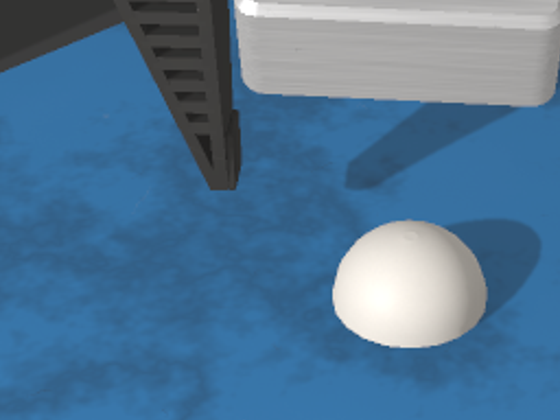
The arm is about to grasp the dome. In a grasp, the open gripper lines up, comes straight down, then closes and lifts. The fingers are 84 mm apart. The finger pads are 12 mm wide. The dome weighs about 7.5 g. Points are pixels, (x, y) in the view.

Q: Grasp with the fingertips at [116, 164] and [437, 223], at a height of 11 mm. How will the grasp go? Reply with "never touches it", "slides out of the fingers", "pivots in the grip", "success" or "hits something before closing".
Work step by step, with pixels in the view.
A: Way in: a finger hits the dome at [436, 226].
Answer: hits something before closing
